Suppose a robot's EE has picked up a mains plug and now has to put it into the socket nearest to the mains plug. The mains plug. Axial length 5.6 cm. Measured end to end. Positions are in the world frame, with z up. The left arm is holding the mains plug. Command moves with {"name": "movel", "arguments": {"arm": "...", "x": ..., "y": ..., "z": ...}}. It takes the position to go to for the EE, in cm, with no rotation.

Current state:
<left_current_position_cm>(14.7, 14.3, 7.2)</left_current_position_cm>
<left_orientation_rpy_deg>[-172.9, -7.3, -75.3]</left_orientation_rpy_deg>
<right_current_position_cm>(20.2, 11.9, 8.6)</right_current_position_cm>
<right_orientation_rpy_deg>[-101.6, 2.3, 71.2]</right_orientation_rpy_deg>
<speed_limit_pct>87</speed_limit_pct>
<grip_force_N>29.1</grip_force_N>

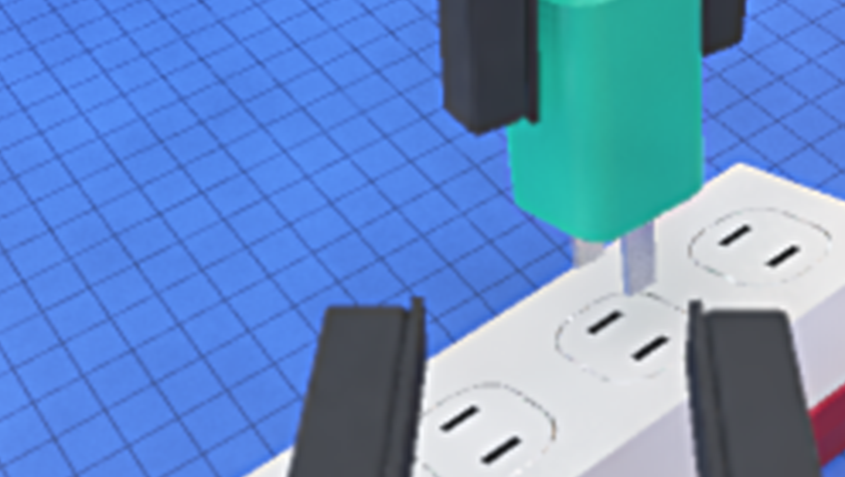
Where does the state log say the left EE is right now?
(14.7, 14.3, 7.2)
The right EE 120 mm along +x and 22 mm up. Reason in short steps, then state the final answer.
Now at (20.2, 11.9, 8.6)
Move by (12.0, 0.0, 2.2)
x: 20.2 + 12.0 = 32.2
y: 11.9 + 0.0 = 11.9
z: 8.6 + 2.2 = 10.8
So: {"name": "movel", "arguments": {"arm": "right", "x": 32.2, "y": 11.9, "z": 10.8}}
